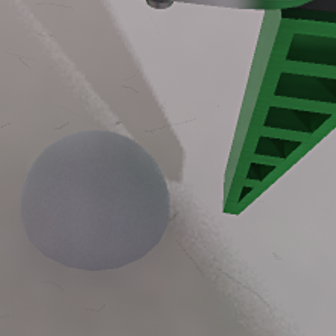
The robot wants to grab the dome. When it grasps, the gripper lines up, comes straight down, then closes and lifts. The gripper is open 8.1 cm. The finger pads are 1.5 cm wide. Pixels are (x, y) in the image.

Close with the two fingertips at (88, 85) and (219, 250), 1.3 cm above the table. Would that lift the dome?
No.
